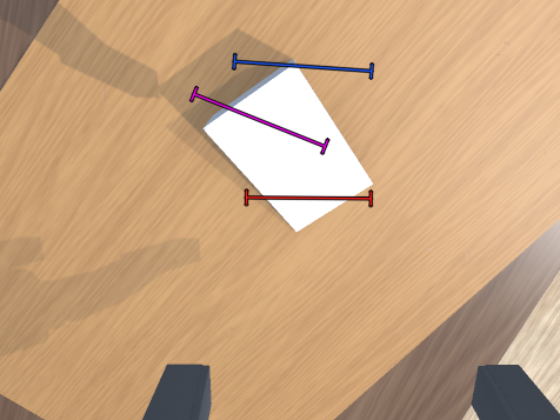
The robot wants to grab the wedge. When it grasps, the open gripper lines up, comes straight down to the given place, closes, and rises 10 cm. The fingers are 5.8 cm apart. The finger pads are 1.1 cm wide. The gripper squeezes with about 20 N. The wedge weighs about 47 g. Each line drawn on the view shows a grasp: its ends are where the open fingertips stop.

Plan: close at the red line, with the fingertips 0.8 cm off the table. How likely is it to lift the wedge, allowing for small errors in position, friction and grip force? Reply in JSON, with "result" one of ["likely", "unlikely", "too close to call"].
{"result": "unlikely"}
